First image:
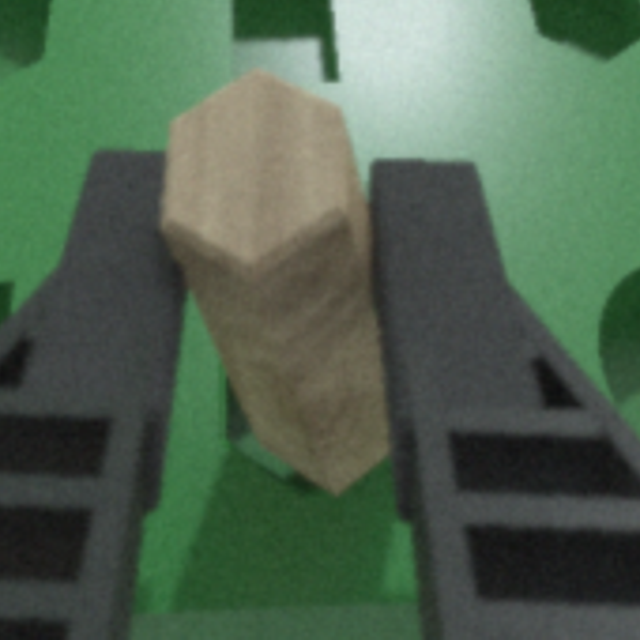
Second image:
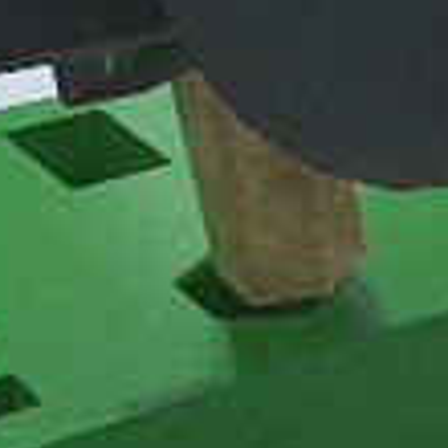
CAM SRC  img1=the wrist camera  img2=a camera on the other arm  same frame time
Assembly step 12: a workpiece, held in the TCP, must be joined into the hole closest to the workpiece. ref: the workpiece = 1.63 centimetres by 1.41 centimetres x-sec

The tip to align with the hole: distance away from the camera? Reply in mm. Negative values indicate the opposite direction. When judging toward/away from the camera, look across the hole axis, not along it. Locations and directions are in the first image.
+1.2

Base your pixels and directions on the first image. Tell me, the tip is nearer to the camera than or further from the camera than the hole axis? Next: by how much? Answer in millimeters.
Nearer, 1.2 mm

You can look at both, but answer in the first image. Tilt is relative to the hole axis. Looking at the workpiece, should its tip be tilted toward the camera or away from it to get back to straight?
toward

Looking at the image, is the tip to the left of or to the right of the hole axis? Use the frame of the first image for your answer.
Right

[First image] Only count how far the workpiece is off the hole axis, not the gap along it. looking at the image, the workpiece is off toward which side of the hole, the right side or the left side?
the right side

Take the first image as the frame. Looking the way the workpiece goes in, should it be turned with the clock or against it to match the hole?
Against it

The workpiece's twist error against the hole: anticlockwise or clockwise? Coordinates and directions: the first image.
The twist error is clockwise.
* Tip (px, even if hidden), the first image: x=333, y=392
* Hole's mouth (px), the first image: x=301, y=380
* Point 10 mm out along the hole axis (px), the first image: x=303, y=331
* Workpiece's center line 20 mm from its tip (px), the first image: x=299, y=296
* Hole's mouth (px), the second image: x=260, y=280
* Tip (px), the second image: x=292, y=267
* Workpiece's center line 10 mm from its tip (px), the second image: x=275, y=188
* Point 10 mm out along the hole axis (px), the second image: x=257, y=195
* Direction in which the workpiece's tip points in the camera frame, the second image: [0.11, 0.82, 0.56]
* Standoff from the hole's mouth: 1.4 mm
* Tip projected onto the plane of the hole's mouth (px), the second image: x=292, y=278
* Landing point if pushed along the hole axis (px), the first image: x=332, y=399
